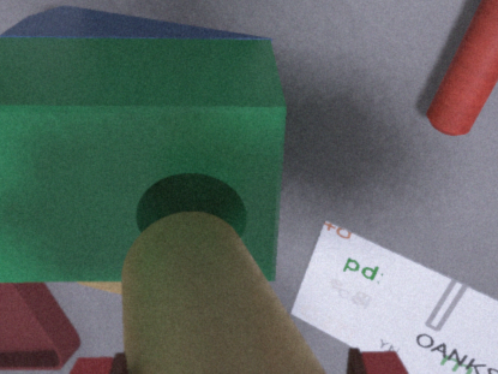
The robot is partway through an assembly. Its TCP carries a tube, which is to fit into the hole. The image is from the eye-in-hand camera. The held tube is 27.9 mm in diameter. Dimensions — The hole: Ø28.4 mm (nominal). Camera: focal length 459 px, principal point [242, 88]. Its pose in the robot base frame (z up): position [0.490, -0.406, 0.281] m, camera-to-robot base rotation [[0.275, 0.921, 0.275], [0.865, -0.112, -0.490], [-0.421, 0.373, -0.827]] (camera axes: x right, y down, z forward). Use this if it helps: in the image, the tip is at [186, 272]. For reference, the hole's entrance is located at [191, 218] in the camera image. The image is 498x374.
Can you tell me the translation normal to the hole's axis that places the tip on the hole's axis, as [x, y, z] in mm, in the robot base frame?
[-0.1, -0.1, 0.1]

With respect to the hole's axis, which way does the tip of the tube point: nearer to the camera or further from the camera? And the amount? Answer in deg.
20.5 degrees further

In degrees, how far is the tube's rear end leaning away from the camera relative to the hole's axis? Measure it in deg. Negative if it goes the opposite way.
-20.5

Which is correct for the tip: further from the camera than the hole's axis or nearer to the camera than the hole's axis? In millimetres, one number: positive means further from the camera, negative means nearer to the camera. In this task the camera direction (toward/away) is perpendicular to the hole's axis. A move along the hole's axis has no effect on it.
0

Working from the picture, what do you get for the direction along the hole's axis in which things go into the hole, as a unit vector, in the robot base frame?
[-0.14, -0.42, -0.90]

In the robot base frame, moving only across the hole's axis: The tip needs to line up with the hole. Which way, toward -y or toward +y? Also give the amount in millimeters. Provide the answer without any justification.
0 mm

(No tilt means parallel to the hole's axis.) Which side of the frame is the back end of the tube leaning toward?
Right

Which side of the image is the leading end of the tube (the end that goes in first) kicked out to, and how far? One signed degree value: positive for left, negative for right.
11.8°
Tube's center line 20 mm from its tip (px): [203, 326]
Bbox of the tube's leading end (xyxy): [121, 211, 246, 332]
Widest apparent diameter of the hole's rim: 111 px
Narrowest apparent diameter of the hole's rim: 87 px
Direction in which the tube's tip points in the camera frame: [-0.27, -0.10, 0.96]
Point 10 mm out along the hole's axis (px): [188, 247]
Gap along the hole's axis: 17 mm
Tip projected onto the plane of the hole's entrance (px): [192, 219]
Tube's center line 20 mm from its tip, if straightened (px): [176, 358]
